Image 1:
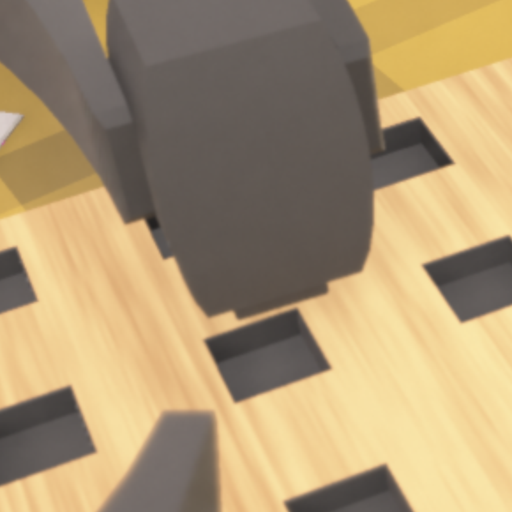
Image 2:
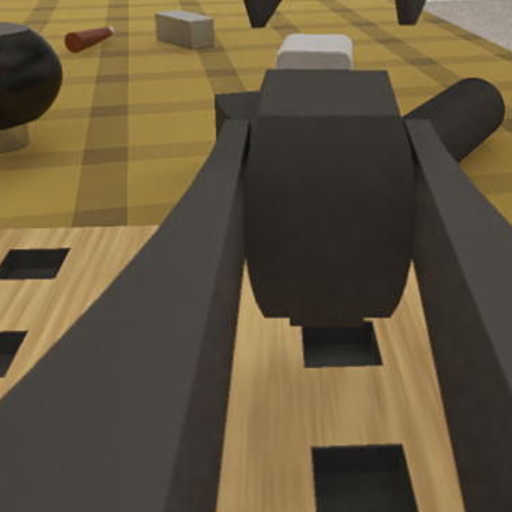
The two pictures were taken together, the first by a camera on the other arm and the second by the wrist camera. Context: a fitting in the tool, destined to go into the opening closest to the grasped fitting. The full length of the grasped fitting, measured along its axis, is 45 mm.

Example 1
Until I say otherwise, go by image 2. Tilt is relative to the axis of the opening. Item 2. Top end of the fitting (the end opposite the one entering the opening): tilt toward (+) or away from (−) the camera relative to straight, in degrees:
4°
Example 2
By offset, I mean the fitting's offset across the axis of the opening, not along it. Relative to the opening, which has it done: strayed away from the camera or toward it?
toward
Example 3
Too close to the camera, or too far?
Too close.
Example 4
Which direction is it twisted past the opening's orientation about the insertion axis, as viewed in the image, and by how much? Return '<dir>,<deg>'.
clockwise,3
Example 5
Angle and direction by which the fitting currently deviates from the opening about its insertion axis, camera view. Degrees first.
3° clockwise
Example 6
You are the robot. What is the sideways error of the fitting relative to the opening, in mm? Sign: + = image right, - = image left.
-3.1 mm
